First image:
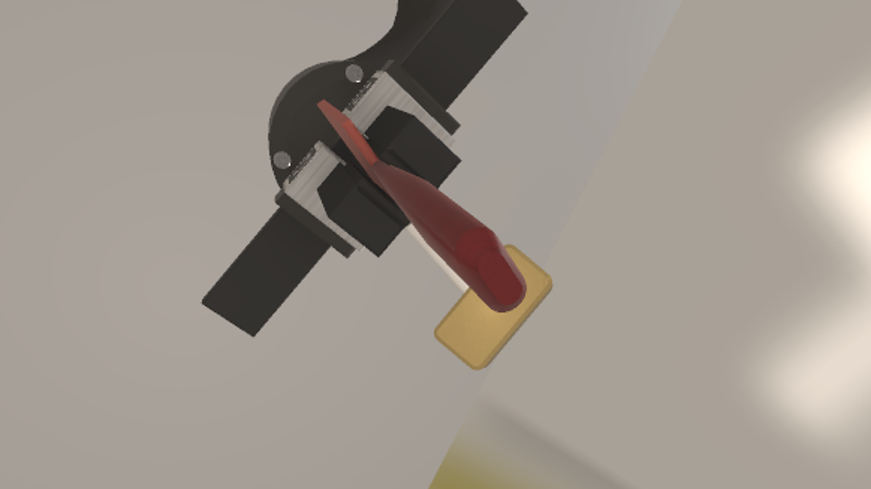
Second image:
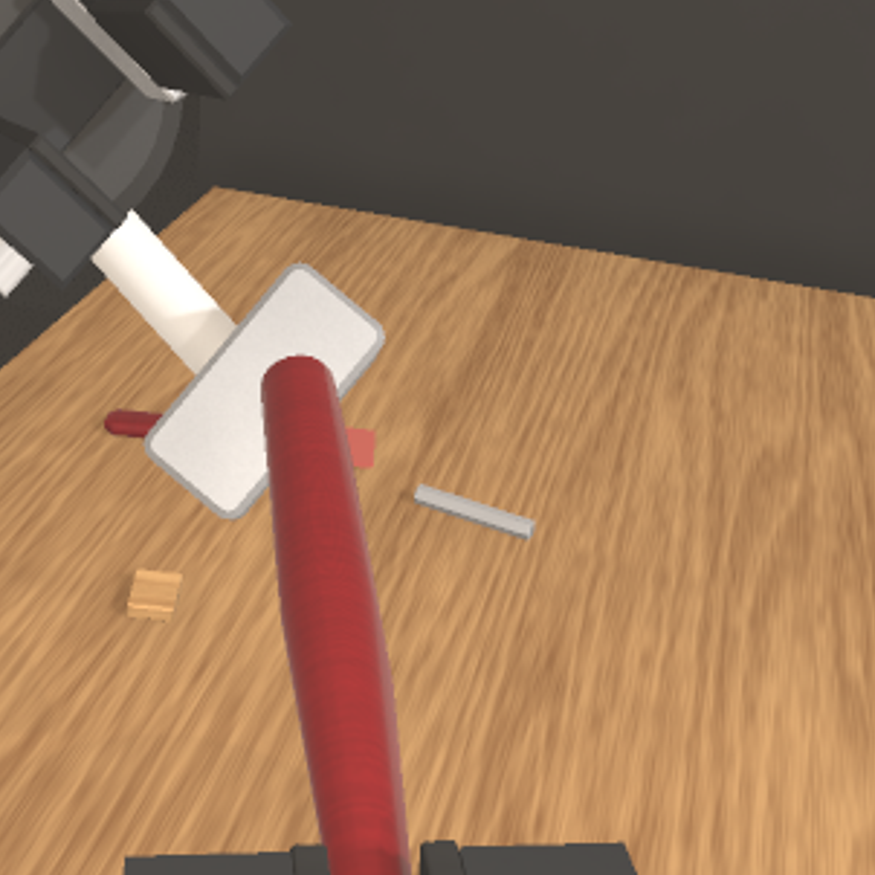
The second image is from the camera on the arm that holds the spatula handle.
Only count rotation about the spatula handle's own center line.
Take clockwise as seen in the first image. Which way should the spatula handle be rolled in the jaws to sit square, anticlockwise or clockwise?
Anticlockwise

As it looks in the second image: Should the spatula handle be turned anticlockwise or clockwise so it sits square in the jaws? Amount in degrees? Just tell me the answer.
Clockwise, 13°

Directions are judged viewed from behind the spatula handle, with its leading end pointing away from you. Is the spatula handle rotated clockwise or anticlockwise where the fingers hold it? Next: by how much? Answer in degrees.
Anticlockwise, 13°
